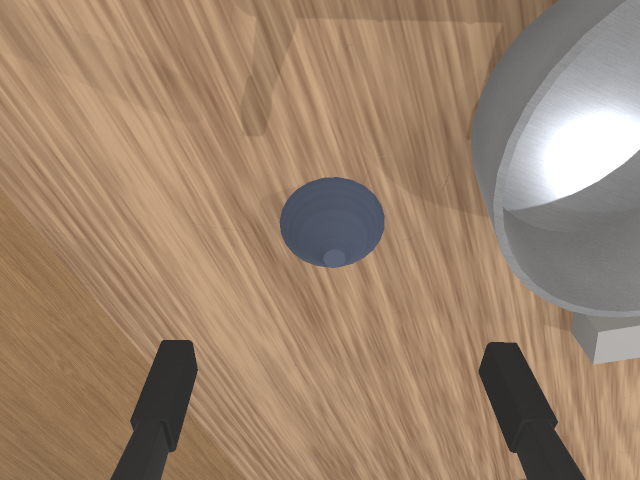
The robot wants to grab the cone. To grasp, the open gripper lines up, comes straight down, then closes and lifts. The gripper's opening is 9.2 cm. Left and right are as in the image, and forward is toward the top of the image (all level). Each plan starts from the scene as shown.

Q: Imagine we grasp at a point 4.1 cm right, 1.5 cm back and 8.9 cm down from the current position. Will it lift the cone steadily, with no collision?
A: No.

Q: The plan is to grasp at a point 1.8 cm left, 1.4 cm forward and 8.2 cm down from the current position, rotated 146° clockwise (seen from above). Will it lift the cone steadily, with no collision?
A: No
